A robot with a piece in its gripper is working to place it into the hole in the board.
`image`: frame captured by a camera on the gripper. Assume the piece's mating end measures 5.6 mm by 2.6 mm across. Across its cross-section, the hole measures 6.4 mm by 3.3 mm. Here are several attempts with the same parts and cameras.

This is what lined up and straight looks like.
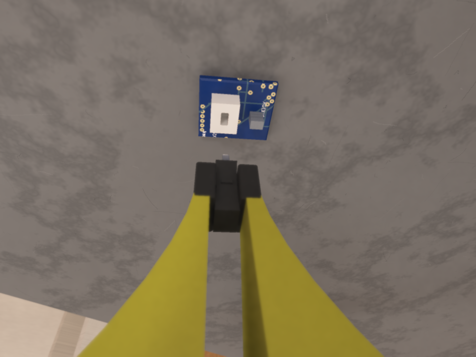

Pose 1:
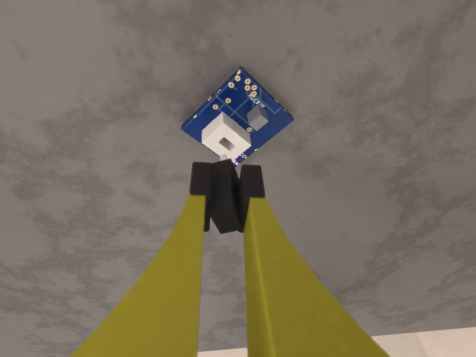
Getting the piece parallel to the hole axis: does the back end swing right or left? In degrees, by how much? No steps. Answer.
2 degrees right
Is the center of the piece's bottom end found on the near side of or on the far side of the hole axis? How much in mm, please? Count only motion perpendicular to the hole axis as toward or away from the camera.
2 mm to the far side
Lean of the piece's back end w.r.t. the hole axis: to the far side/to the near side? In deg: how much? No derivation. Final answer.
1 degree to the far side
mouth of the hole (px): (226, 144)
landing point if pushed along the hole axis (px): (224, 147)
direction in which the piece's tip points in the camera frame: [-0.04, -0.69, 0.72]

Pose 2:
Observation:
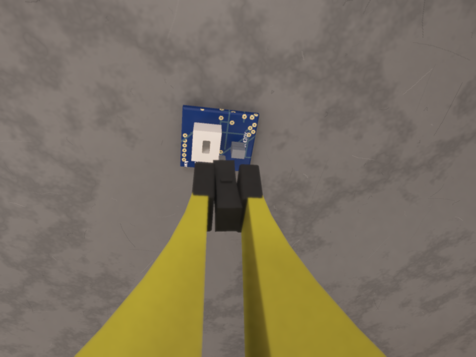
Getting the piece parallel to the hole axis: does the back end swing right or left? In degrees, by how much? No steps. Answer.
3 degrees left
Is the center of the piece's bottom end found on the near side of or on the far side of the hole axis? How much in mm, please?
6 mm to the near side
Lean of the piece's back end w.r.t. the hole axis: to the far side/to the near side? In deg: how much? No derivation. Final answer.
8 degrees to the far side
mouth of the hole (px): (206, 147)
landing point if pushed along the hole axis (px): (220, 135)
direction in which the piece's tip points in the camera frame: [-0.11, -0.67, 0.74]

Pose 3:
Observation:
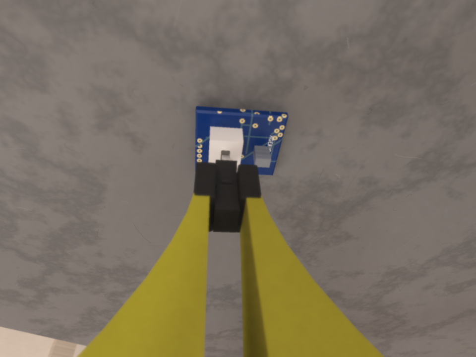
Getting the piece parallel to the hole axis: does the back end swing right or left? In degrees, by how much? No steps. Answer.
0 degrees
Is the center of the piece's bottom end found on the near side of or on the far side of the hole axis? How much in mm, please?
0 mm
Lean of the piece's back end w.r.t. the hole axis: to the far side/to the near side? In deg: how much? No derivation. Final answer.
0 degrees
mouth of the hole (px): (225, 157)
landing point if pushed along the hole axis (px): (225, 157)
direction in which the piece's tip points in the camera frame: [-0.04, -0.69, 0.72]
